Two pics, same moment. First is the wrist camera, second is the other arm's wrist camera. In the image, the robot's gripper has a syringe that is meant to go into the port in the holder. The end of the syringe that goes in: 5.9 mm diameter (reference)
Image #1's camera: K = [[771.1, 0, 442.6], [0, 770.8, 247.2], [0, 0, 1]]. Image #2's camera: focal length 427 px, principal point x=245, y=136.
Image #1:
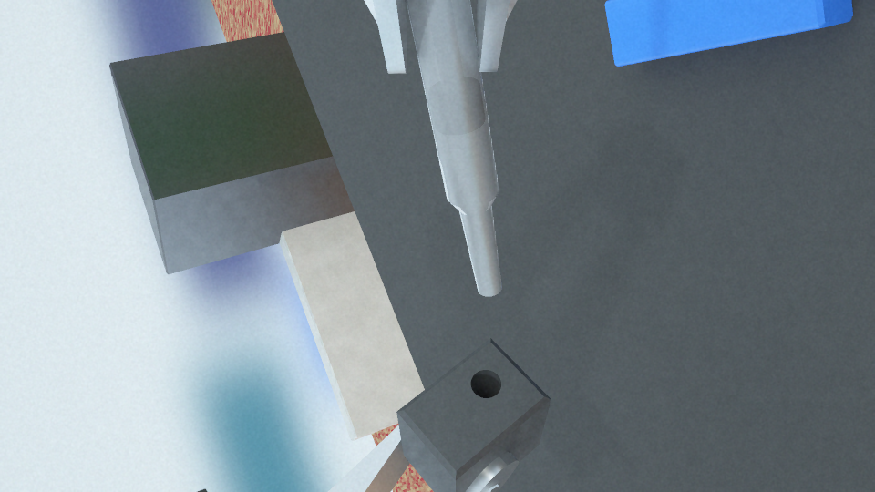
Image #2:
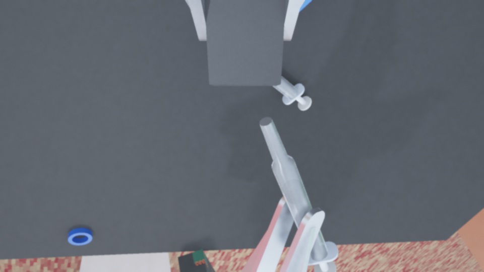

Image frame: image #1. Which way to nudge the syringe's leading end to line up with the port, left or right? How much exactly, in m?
0.0007 m right
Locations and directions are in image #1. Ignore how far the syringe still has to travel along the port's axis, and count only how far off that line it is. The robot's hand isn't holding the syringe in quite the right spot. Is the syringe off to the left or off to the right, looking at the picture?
It's off to the left.
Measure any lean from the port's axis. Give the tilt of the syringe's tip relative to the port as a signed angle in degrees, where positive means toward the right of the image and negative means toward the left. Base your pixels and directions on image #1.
+11°
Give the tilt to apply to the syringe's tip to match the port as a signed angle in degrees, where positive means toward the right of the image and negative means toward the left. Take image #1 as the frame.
-11°
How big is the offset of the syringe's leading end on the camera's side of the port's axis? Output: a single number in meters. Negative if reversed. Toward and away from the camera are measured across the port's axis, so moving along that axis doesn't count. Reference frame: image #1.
-0.0074
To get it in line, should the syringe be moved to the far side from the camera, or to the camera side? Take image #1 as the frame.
To the camera side, 7.4 mm.
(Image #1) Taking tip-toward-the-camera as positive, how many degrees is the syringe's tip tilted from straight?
16 degrees
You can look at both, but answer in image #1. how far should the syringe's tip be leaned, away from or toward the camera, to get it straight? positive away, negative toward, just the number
+16°
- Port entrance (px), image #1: x=486, y=383
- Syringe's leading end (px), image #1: x=489, y=288
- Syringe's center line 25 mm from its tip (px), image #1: x=470, y=182
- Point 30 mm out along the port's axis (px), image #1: x=491, y=317
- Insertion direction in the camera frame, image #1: [0.01, 0.56, 0.83]
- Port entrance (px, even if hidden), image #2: x=250, y=56
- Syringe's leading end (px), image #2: x=265, y=121
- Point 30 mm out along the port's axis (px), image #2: x=249, y=133
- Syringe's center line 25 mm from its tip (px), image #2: x=284, y=167
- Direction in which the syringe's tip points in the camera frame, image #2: [-0.32, -0.71, -0.63]
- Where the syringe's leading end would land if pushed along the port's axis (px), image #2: x=268, y=49
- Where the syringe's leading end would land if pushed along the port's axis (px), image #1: x=485, y=352
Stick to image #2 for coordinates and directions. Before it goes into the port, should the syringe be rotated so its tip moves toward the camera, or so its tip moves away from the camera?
It should be rotated so its tip moves away from the camera.
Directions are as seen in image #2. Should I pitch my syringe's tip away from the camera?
Yes.
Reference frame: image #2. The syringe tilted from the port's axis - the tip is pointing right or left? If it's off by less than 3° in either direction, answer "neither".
Left
